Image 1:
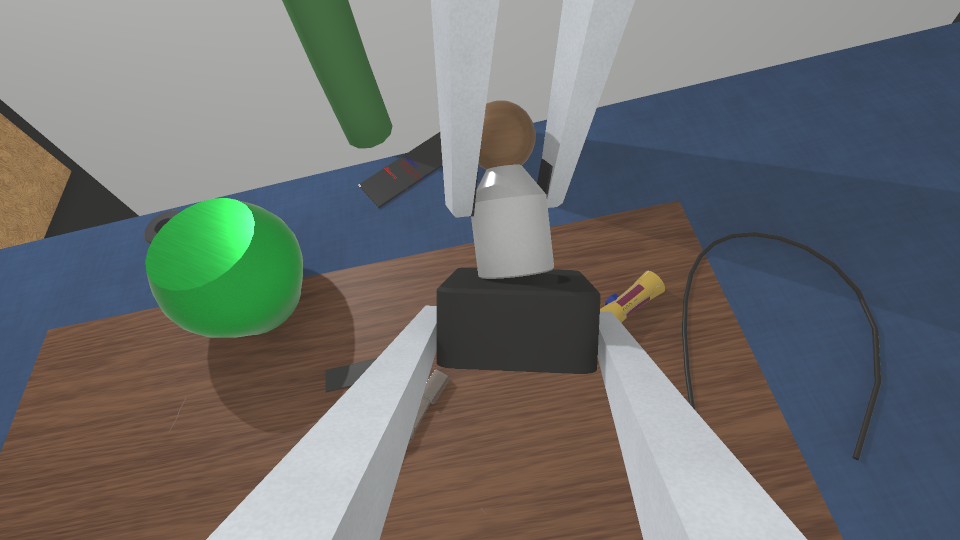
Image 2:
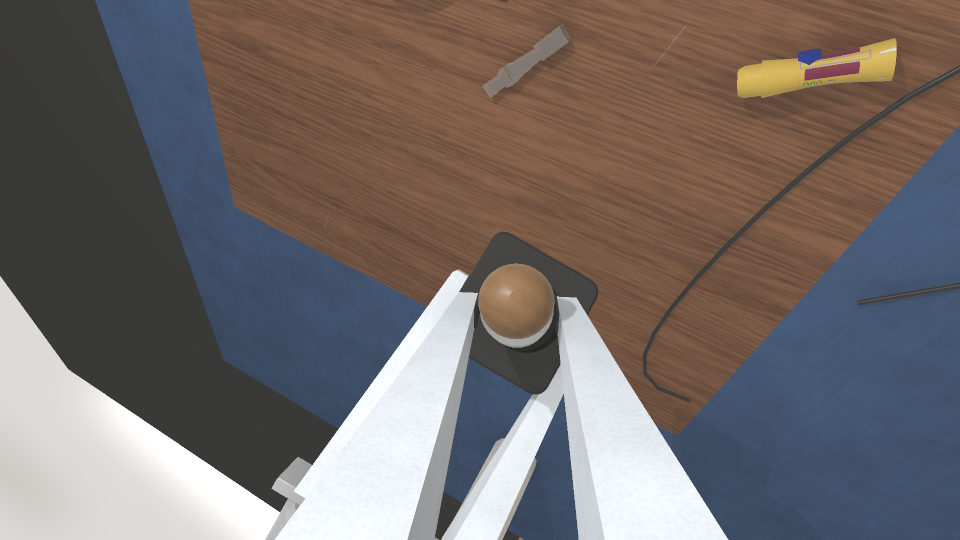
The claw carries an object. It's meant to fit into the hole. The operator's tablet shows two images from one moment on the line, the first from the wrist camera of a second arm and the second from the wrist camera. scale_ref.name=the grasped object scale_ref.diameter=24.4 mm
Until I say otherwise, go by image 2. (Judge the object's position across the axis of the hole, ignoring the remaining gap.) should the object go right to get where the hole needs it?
yes

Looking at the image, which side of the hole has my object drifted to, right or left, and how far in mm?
Left, 3.8 mm

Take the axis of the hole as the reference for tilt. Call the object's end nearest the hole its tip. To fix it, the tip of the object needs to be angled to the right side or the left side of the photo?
It needs to be angled to the left side.

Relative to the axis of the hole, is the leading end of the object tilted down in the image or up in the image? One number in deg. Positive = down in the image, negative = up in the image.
5

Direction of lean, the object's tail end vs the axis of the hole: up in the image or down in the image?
up

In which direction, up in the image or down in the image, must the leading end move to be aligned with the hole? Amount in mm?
up, 0.1 mm
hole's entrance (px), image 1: (526, 277)
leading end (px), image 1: (516, 272)
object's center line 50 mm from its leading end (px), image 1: (497, 114)
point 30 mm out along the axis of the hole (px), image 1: (528, 184)
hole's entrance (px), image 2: (526, 314)
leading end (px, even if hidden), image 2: (516, 314)
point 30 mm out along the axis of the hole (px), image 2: (537, 314)
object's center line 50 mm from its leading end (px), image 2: (516, 298)
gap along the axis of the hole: 1.8 mm
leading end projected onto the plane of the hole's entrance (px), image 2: (516, 314)
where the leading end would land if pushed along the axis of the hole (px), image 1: (516, 278)
